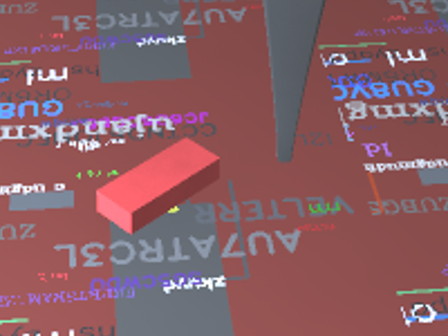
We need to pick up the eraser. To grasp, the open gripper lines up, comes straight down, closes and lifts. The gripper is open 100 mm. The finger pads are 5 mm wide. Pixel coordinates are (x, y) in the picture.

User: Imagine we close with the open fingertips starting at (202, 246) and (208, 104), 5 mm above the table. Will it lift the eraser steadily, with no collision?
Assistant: No.
